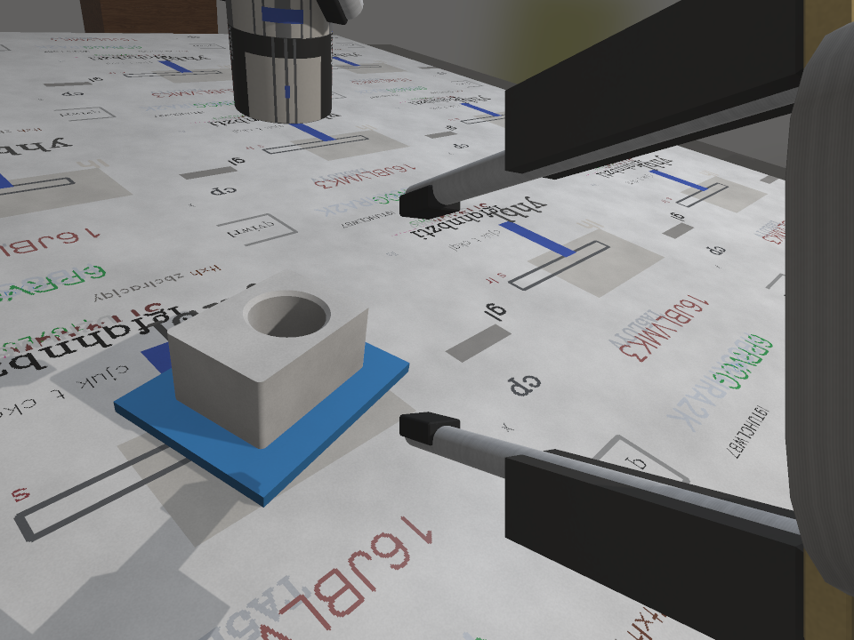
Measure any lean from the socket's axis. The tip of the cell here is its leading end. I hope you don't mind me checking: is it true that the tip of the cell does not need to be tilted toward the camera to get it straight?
No
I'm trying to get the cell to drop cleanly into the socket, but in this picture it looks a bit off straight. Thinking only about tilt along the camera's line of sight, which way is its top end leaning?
Toward the camera
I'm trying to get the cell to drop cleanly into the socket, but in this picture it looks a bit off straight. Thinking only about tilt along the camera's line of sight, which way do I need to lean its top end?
Away from the camera
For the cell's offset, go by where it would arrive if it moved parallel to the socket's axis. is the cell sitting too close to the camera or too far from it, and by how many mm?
too close to the camera, 4.1 mm
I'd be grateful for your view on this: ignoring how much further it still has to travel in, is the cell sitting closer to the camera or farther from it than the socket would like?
closer
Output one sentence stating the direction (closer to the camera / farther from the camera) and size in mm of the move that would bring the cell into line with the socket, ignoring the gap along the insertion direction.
Move it 4.1 mm farther from the camera.
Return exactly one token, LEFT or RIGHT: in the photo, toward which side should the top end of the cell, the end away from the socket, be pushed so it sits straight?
RIGHT
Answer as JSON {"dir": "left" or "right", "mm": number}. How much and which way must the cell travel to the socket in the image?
{"dir": "right", "mm": 2.0}
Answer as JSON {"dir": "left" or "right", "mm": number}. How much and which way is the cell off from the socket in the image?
{"dir": "left", "mm": 2.0}
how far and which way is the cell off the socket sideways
2.0 mm left
